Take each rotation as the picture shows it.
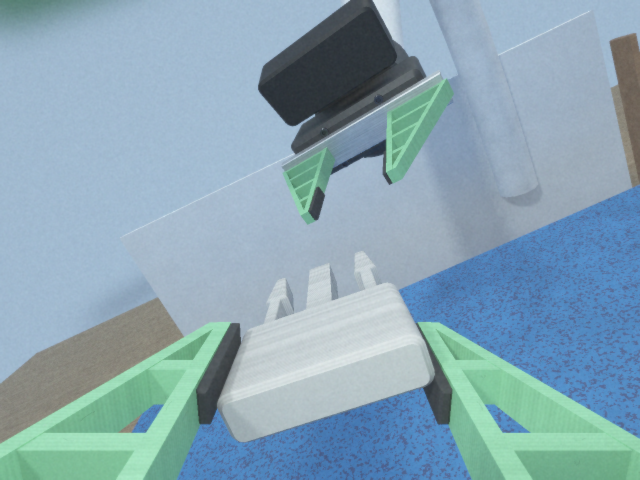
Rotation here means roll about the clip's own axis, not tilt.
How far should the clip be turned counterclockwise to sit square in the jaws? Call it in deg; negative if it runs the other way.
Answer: -20
